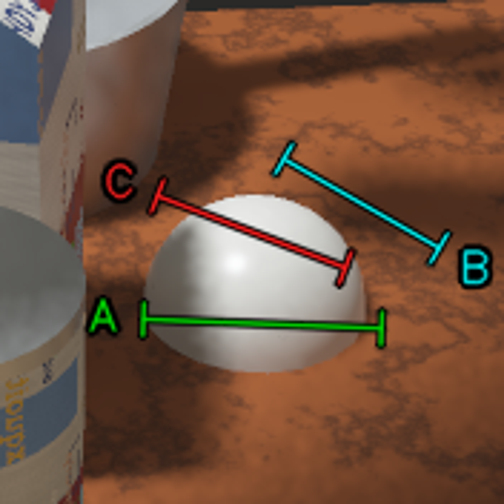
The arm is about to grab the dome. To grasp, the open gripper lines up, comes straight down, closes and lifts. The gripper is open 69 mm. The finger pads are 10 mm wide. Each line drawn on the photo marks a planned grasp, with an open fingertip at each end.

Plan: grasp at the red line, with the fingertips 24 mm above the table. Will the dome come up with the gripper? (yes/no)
no
